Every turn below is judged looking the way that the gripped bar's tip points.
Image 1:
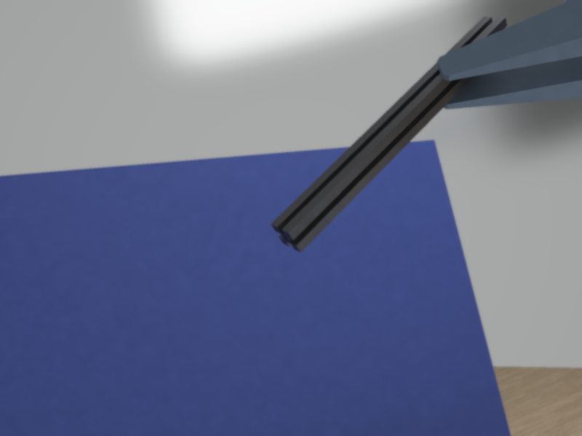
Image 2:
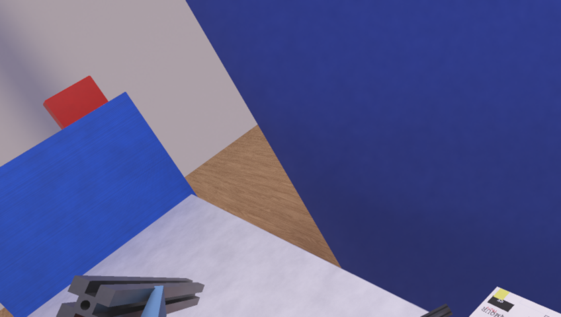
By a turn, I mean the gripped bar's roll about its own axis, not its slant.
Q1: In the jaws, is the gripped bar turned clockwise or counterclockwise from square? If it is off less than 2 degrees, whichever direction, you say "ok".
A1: Clockwise

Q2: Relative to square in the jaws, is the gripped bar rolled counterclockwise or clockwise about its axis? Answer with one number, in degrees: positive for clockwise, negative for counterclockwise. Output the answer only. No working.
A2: 20
